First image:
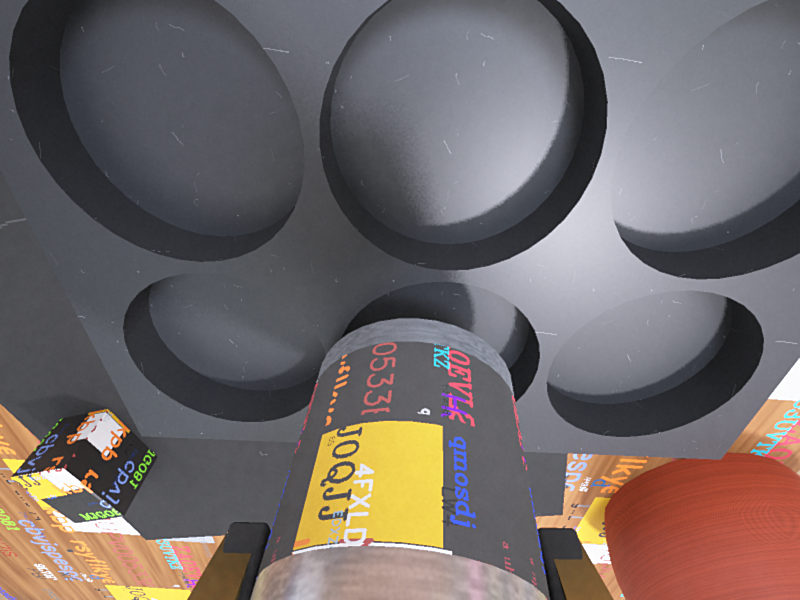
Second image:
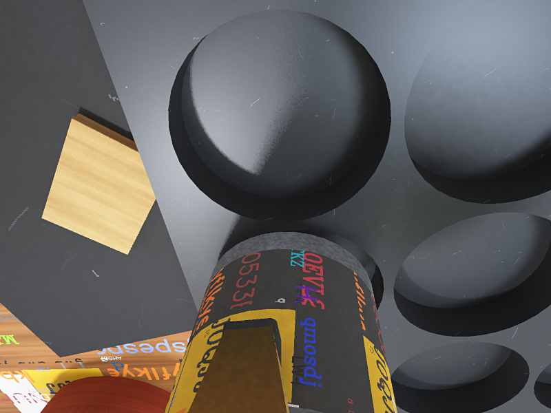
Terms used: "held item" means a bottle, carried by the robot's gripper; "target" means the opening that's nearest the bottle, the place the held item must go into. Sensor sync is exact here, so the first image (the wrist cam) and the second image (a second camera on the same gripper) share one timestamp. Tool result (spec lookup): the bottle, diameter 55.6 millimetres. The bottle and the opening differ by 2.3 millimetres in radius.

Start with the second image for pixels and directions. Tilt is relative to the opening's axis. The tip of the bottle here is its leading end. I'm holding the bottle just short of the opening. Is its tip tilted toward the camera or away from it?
Away from the camera.
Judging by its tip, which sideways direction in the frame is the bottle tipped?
Right
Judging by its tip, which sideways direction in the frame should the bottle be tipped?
Left
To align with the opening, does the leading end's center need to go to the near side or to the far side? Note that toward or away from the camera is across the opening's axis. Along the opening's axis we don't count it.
Far side
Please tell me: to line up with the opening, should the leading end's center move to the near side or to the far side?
Far side
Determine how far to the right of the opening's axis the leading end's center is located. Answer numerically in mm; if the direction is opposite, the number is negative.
-3.8
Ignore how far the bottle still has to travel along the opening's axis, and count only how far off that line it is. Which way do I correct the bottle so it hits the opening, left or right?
right
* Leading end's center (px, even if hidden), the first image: [414, 385]
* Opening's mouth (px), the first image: [437, 365]
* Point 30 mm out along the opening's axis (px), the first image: [442, 452]
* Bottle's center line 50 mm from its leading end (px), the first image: [402, 577]
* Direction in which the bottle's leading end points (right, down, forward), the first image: [0.08, -0.61, 0.79]
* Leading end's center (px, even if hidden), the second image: [289, 293]
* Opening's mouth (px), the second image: [300, 294]
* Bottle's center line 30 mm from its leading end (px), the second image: [284, 371]
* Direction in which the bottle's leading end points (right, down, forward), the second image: [0.08, -0.52, 0.85]
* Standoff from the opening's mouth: 5.5 mm
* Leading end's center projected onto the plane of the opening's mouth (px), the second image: [289, 282]
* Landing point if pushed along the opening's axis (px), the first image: [414, 372]
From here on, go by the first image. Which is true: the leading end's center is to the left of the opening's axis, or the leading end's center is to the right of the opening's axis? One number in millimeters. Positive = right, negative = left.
-7.1
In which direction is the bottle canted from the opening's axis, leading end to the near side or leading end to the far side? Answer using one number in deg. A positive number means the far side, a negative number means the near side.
-2
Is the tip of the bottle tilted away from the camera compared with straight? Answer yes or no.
no
